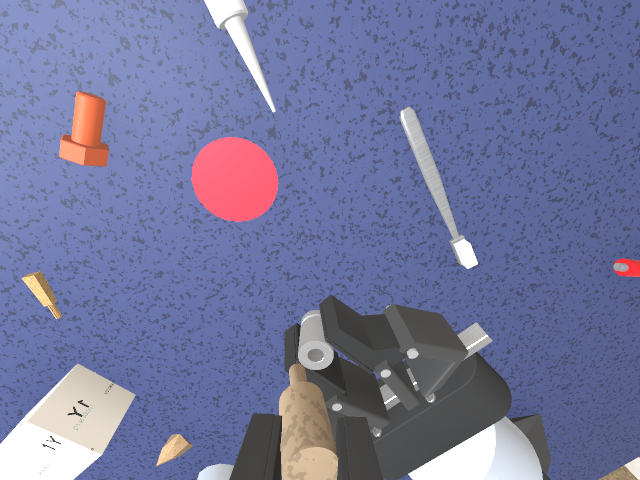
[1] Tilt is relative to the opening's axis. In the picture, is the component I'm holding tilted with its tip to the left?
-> Yes

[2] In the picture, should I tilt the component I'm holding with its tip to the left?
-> No

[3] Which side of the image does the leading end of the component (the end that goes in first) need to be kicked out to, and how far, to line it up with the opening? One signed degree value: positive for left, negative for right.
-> -9°

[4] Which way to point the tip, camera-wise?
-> Toward the camera.

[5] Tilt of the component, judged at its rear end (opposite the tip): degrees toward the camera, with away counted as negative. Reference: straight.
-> 8°

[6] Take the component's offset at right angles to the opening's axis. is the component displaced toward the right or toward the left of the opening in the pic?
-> toward the left

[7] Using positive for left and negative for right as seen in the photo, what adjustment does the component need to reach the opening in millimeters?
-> -7.2 mm
